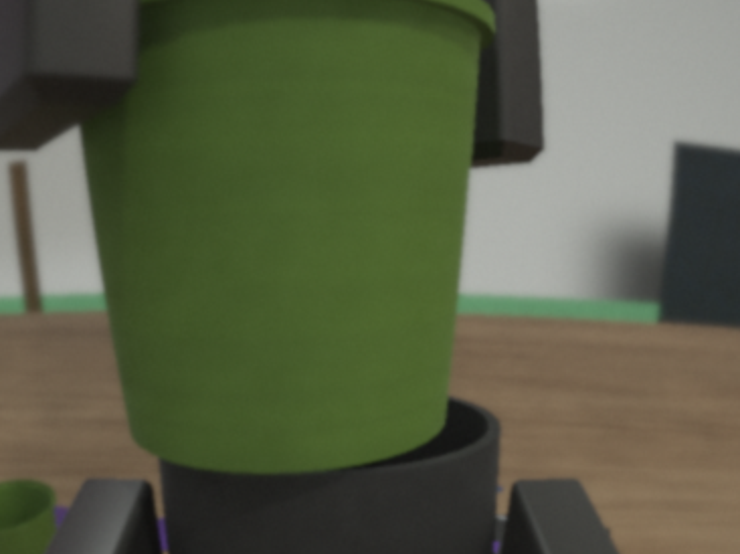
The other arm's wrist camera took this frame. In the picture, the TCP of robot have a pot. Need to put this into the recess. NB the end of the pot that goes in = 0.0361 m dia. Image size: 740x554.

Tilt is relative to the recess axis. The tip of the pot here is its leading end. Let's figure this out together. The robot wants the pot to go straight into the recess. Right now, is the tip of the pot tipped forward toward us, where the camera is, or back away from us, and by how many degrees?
Back away from us, 3 degrees.
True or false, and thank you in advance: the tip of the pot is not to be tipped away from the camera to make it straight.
True
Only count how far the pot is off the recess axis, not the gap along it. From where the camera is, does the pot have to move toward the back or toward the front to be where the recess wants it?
back
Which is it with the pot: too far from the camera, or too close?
Too close to the camera, 5 mm.
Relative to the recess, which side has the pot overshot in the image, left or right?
Left
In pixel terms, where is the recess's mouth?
(328, 419)
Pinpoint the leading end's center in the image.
(287, 414)
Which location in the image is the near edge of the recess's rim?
(335, 470)
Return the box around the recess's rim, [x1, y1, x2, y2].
[168, 387, 488, 470]
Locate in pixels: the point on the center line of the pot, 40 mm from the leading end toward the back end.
(275, 58)
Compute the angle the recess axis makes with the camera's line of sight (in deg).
76°
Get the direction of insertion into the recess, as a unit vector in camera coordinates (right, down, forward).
[0.02, 0.96, 0.27]
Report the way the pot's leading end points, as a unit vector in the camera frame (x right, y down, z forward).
[0.02, 0.95, 0.32]
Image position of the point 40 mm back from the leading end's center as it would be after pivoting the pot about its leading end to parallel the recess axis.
(278, 62)
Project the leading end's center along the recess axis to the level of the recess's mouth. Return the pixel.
(287, 431)
